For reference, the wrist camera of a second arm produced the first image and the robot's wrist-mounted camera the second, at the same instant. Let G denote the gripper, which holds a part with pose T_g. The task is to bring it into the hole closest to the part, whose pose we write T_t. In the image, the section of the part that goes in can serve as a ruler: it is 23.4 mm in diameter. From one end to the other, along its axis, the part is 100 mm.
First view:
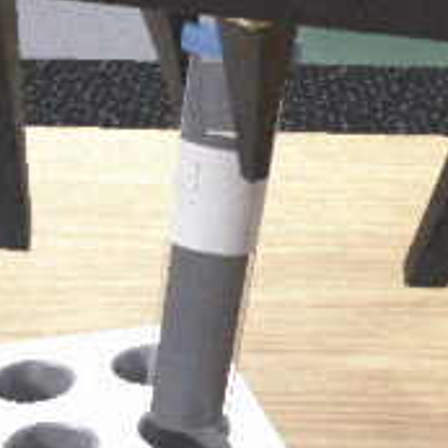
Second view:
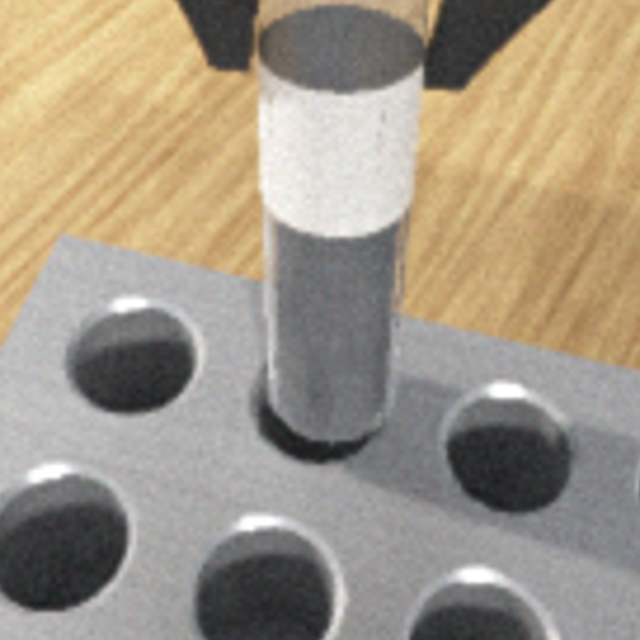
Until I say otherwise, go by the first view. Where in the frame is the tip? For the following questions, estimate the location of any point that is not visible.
[185, 416]

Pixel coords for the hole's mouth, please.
[184, 426]

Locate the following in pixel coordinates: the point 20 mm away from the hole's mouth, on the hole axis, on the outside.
[183, 363]

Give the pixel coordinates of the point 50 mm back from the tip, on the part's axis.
[212, 239]

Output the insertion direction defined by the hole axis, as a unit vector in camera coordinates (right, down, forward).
[-0.01, 0.86, 0.51]

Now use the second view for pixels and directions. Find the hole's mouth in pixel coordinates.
[319, 401]

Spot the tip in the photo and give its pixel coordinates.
[332, 393]

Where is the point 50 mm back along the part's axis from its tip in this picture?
[337, 184]

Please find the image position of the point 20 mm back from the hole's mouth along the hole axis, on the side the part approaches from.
[325, 346]

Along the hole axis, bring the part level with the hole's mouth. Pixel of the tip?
[331, 405]

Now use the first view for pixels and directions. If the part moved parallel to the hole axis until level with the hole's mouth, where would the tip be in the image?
[185, 431]

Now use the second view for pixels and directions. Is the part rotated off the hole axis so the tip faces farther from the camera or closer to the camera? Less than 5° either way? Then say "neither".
closer

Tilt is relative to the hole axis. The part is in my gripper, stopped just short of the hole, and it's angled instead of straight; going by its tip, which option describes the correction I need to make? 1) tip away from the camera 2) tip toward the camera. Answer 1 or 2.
1

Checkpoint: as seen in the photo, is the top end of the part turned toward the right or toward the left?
left

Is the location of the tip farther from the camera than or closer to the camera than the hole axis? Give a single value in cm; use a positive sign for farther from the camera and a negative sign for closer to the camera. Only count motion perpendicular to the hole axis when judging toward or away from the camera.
-0.06
